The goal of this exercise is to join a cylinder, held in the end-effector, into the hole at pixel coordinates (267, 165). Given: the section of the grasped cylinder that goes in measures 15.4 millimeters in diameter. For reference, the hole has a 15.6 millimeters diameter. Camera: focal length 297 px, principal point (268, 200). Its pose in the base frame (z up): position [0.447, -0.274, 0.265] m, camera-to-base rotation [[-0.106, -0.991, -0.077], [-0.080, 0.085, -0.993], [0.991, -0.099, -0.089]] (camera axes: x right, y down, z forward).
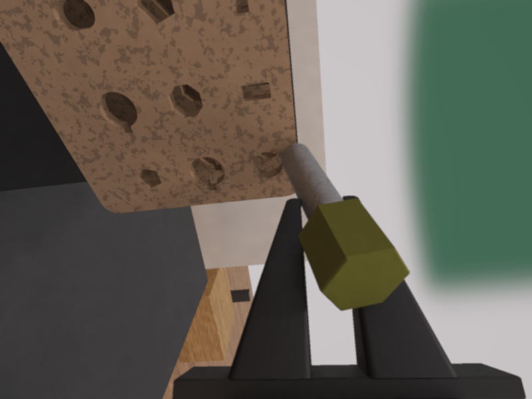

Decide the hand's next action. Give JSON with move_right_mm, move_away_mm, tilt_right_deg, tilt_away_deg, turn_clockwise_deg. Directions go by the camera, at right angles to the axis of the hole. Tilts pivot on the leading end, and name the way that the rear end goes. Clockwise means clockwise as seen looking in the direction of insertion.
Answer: {"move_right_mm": -14.6, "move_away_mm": 5.3, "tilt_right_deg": -11, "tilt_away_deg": 3, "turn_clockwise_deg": 0}
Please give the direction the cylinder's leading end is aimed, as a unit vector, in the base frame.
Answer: [0.52, -0.83, -0.19]
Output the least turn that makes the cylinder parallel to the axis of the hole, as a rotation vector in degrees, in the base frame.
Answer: [-9, -6, 2]
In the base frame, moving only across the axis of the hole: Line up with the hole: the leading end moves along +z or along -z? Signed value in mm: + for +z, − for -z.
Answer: -15
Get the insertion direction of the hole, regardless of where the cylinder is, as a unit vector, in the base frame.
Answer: [0.55, -0.83, 0.00]
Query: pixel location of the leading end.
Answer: (295, 157)
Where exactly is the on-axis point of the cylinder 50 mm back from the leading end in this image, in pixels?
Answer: (330, 218)
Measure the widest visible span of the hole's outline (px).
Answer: 30 px
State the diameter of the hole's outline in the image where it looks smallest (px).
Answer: 25 px
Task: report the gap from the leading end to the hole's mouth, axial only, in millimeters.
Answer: 3 mm
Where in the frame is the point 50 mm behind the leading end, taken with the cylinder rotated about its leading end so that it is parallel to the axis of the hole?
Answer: (304, 225)
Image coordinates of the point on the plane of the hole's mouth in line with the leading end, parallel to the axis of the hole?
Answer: (295, 154)
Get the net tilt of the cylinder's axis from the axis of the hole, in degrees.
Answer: 11°
